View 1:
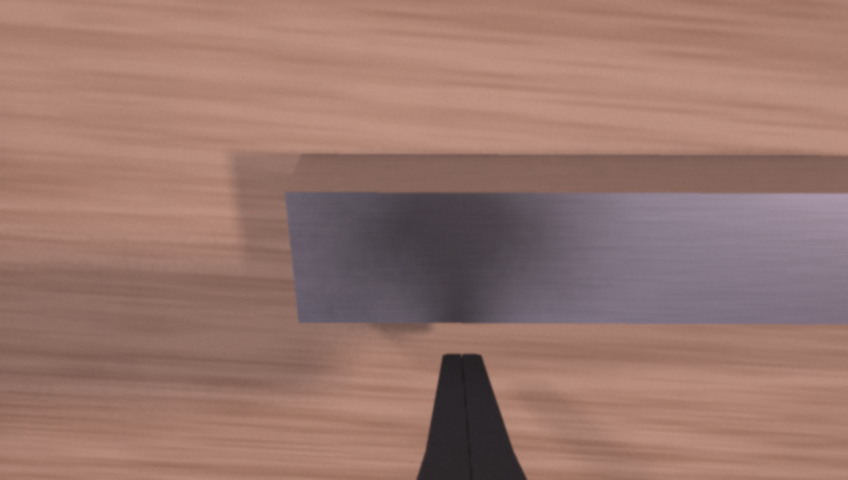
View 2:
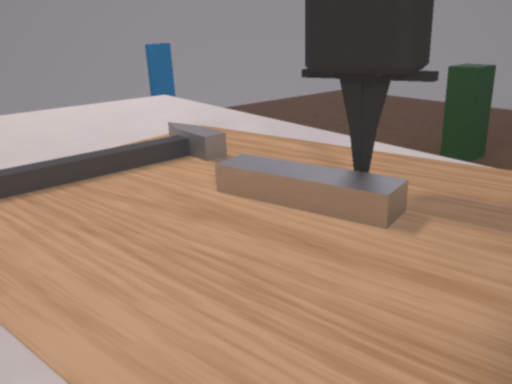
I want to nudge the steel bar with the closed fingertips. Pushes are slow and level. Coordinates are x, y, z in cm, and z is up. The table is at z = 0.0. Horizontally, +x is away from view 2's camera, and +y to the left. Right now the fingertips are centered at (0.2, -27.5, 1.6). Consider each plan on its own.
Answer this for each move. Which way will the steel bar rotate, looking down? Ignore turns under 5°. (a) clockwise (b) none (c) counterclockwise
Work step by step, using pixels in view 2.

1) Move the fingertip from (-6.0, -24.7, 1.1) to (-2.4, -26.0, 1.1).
Center of mass: (304, 186)
Path: (336, 213) to (347, 192)
Looking along the push, its line passes 3.2 cm right of the center of mass.
Pushing on the right turns it counterclockwise.
Answer: c

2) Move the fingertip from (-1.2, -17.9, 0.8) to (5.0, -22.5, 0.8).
Center of mass: (304, 186)
Path: (230, 194) to (288, 167)
Looking along the push, its line passes 4.1 cm left of the center of mass.
Pushing on the left turns it clockwise.
Answer: a

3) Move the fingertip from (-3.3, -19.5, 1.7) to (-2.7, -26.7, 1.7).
Center of mass: (304, 186)
Path: (252, 192) to (358, 185)
Looking along the push, its line passes 2.2 cm right of the center of mass.
Pushing on the right turns it counterclockwise.
Answer: c

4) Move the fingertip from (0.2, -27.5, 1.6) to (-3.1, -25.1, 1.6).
Center of mass: (304, 186)
Path: (361, 173) to (335, 189)
Looking along the push, its line passes 2.8 cm left of the center of mass.
Pushing on the left turns it clockwise.
Answer: a

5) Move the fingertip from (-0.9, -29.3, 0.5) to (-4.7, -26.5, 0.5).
Center of mass: (304, 186)
Path: (389, 190) to (361, 212)
Looking along the push, its line passes 5.0 cm left of the center of mass.
Pushing on the left turns it clockwise.
Answer: a

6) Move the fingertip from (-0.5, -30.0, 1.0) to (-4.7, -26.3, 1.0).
Center of mass: (304, 186)
Path: (398, 182) to (358, 205)
Looking along the push, its line passes 4.8 cm left of the center of mass.
Pushing on the left turns it clockwise.
Answer: a
